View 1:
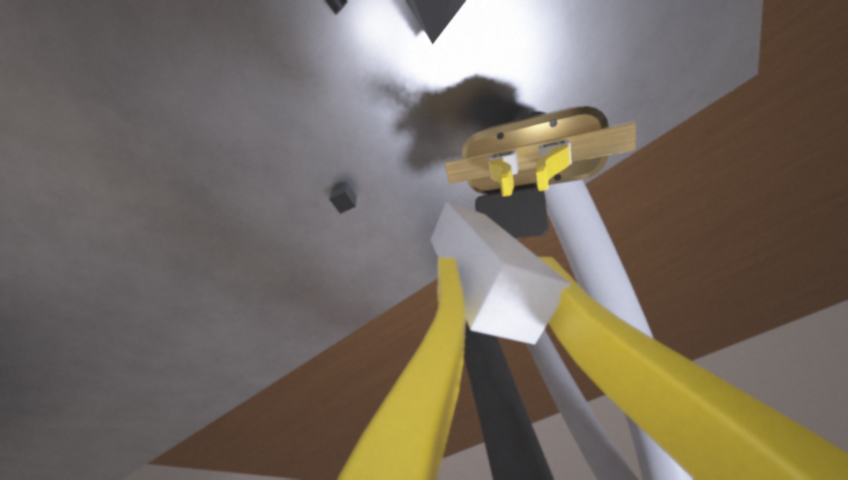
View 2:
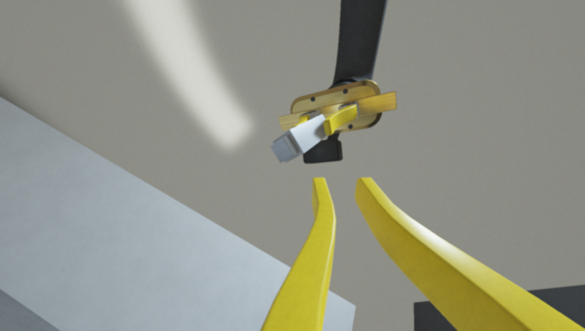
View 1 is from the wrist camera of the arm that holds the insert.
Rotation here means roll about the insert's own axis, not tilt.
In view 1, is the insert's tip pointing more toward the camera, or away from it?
Away
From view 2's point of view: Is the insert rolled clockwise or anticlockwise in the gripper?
Anticlockwise
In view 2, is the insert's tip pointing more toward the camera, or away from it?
Toward
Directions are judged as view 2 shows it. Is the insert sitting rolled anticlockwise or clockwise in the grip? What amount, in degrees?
Anticlockwise, 21°
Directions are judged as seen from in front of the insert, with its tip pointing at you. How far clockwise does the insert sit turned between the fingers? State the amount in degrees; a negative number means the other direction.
-21
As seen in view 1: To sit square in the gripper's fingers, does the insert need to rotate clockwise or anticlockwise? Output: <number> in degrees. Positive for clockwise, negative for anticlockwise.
-21
